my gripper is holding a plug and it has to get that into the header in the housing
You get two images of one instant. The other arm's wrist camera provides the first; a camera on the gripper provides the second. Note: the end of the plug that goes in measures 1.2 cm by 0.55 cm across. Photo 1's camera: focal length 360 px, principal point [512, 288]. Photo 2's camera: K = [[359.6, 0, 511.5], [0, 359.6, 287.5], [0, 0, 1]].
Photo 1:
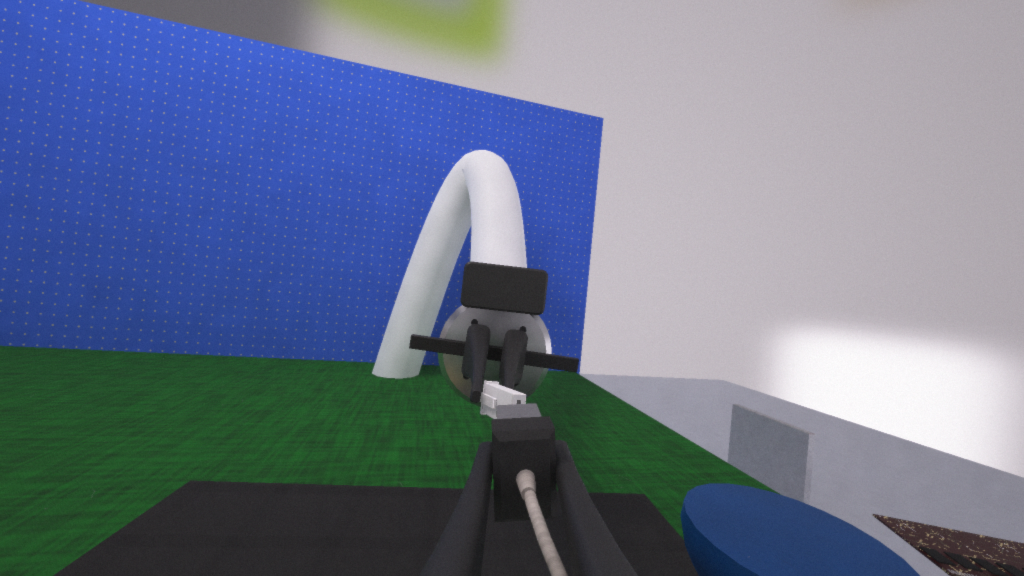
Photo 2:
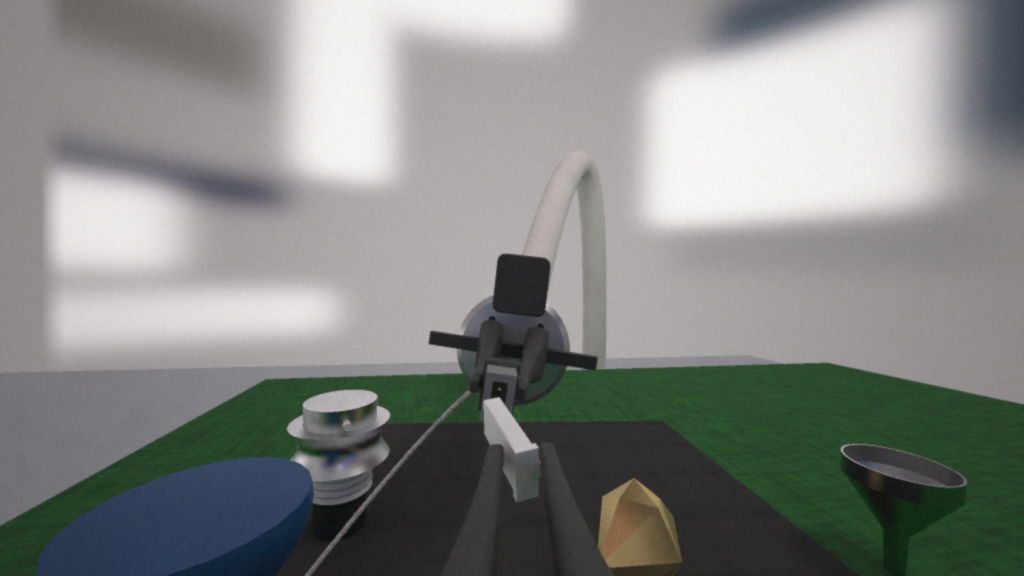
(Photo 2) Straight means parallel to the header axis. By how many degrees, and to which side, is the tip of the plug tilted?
20° to the left
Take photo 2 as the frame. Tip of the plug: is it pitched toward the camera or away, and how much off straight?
Toward, 8°
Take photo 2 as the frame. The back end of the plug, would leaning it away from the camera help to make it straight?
No
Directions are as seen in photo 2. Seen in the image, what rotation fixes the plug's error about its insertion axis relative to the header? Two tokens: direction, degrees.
clockwise 11
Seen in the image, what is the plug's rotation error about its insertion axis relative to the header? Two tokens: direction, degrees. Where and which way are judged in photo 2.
anticlockwise 11
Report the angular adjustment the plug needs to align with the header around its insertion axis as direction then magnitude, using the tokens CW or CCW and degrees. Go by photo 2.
CW 11
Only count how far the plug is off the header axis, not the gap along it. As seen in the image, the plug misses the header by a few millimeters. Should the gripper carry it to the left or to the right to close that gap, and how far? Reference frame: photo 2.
To the right, 1.7 mm
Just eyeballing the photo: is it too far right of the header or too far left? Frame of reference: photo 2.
It's too far left.
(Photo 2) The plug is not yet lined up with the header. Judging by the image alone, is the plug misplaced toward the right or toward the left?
Toward the left
